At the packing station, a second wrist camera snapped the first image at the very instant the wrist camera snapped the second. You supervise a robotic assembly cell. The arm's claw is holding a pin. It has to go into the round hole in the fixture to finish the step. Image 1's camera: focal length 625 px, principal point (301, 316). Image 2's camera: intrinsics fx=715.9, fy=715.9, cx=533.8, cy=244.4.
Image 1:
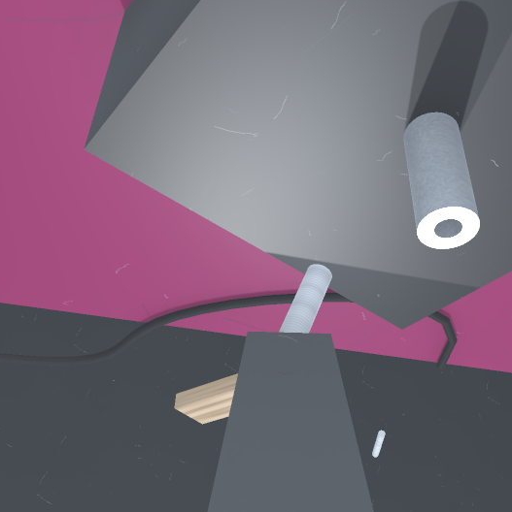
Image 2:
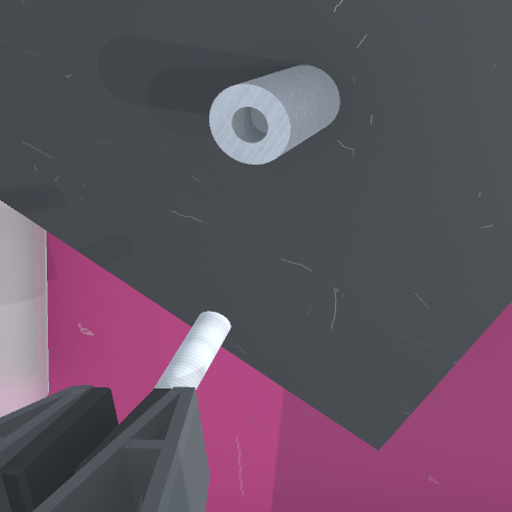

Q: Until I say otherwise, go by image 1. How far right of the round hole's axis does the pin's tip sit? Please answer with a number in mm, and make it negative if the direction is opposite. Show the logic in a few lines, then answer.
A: Tip at (319, 273), round hole at (448, 228)
Gap along the axis ≈ 14.7 mm
Pushed straight in, it lands at (318, 214)
Its miss has a component of 127.7 px left
Scale that way ≈ 5.16 px/mm
Offset = 127.7 / 5.16 = 24.7 mm
=> -24.7
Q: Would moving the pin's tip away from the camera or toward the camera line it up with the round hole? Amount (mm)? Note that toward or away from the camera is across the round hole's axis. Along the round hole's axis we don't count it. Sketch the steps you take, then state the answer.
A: Image 1: tip at (319, 273), round hole at (448, 228)
Image 2: tip at (214, 322), round hole at (249, 125)
Let g be the gap along the axis, d the offset away from image 1's camera, and s the offset to the right in image 1
s ≈ -24.7 mm
In image 1 it looks 3.2 mm out along the axis: 0.75 g + 0.66 d + 0.08 s = 3.2
In image 2 it looks 18.0 mm out along the axis: 0.41 g - 0.9 d - 0.17 s = 18.0
Solving: g = 14.6 mm, d = -8.7 mm
=> away, 8.7 mm
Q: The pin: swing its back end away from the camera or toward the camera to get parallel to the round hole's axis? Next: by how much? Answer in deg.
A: away, 8°
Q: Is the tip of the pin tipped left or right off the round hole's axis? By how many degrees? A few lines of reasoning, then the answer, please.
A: Tip at (319, 273)
10 mm back along its center line: (301, 314)
If it were straight, that would be at (320, 319)
The difference has a component of 17.6 px left
At about 5.82 px/mm, that's 17.6 / 5.82 = 3.0 mm
Its back end leans asin(3.0 / 10) = 17° that way, so its tip points right
=> right, 17°
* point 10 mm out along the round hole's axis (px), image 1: (455, 267)
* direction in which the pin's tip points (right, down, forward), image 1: [0.32, -0.73, 0.60]
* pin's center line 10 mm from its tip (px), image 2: (183, 375)
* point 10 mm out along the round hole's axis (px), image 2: (222, 137)
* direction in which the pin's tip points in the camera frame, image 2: [0.07, -0.62, 0.78]
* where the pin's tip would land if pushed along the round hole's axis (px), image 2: (253, 283)
